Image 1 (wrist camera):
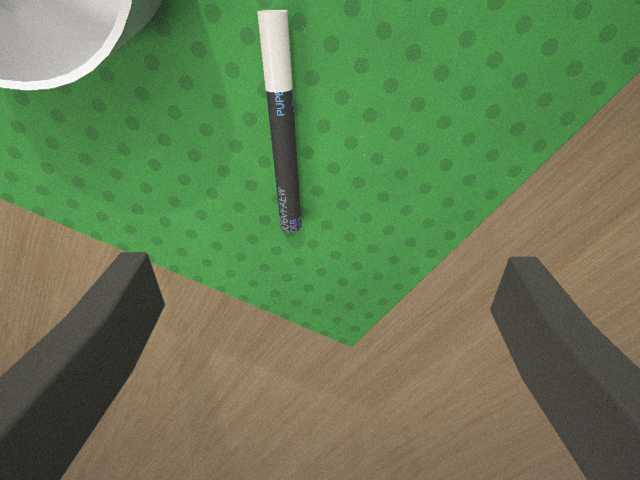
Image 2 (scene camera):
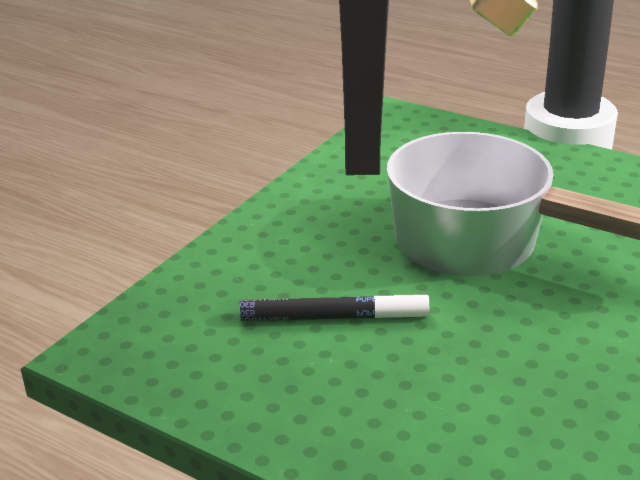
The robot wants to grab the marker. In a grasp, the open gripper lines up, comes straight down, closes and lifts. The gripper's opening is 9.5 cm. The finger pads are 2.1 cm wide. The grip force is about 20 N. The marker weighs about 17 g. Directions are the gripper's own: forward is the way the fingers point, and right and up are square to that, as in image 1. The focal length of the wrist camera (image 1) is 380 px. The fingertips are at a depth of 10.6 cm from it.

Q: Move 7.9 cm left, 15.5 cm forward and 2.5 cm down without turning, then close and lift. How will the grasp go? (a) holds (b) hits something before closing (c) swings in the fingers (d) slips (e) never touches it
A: b

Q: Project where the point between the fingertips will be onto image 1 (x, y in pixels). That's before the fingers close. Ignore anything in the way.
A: (207, 148)

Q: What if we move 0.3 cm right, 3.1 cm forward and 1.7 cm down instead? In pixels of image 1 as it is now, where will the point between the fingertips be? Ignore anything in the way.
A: (334, 260)

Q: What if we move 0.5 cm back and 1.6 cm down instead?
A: (325, 335)
